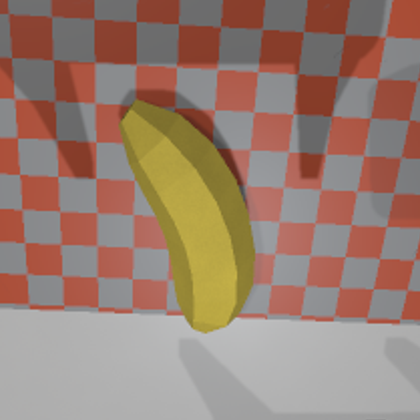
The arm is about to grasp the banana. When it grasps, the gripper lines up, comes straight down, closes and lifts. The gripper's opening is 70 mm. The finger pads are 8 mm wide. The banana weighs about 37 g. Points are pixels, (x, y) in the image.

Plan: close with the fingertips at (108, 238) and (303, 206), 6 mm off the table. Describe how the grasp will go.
It's held firmly, and lifts cleanly.
